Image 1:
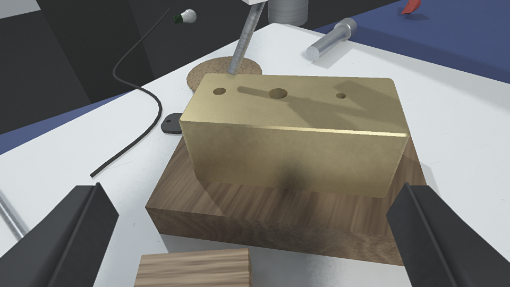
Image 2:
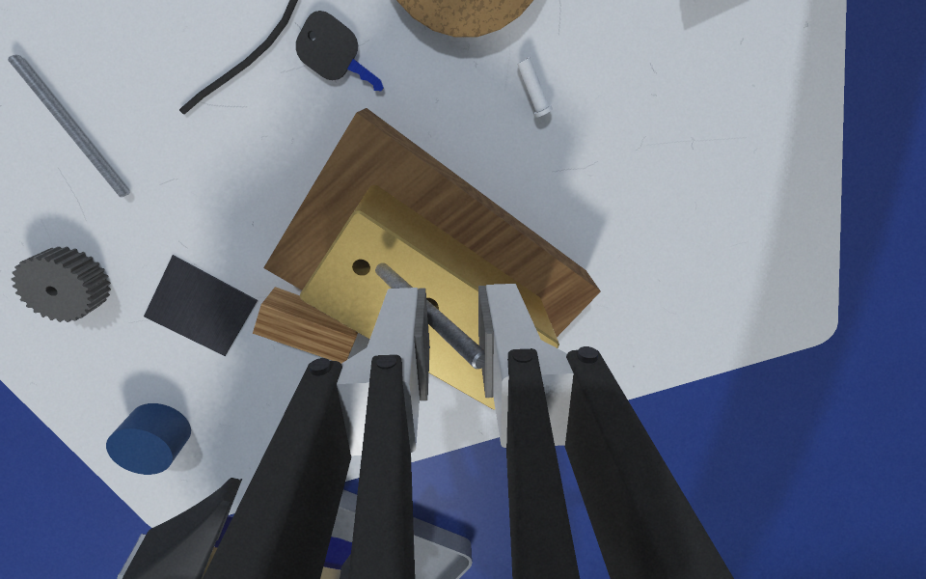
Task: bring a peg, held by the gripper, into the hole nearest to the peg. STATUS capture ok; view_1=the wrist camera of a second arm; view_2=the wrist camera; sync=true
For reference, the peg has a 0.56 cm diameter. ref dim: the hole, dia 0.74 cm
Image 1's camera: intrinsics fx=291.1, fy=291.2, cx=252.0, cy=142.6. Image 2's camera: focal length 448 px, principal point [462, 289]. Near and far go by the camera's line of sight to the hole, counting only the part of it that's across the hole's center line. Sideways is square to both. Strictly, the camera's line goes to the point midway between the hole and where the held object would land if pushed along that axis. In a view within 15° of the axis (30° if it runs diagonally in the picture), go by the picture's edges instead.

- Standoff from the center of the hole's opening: 6.9 mm
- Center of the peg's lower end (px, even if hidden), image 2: [381, 268]

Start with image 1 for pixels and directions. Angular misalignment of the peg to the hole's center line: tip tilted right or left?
Left

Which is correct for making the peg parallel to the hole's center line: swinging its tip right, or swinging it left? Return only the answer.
Right
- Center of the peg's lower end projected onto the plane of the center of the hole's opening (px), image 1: [233, 84]
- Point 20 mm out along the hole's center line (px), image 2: [352, 288]
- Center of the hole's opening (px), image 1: [219, 91]
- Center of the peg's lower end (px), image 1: [231, 73]
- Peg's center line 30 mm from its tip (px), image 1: [252, 20]
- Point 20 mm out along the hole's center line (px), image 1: [213, 57]
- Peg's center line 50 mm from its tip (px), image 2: [442, 325]

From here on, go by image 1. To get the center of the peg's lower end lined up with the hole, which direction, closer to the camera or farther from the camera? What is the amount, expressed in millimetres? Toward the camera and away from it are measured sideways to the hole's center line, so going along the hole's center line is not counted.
Closer, 5.0 mm

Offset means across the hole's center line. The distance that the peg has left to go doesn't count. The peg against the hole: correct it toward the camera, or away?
toward the camera
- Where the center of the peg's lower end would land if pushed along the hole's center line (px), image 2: [383, 262]

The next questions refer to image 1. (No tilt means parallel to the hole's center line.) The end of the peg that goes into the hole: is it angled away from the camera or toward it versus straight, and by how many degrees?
Toward the camera, 9°

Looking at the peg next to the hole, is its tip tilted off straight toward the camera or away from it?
Its tip is tilted off toward the camera.
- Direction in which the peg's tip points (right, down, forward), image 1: [-0.39, 0.80, 0.46]
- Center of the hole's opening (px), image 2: [361, 267]
